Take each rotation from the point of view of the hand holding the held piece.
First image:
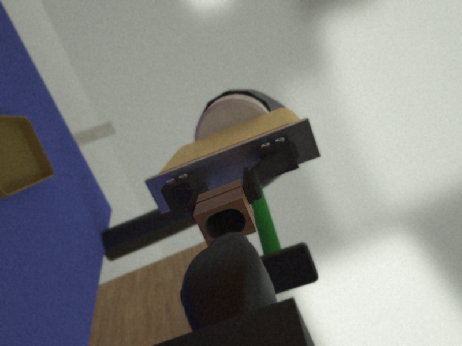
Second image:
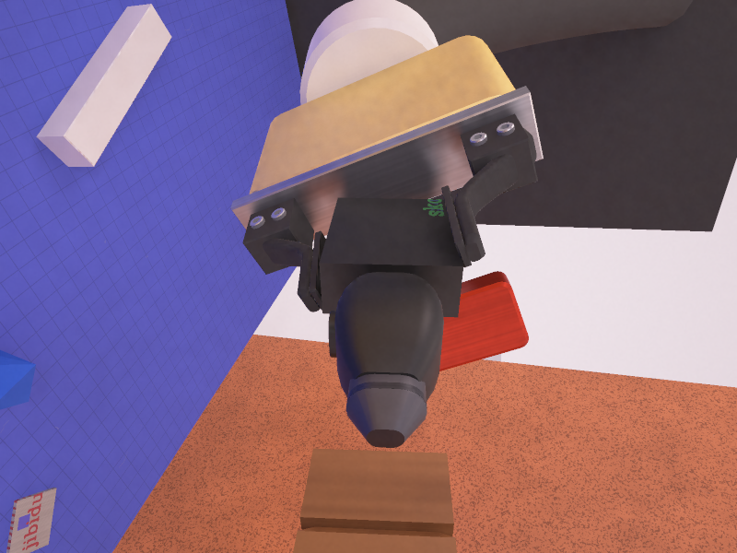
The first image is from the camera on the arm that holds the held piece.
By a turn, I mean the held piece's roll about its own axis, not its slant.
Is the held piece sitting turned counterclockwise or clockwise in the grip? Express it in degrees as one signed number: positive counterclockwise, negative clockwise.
22
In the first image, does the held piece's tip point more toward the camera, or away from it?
away
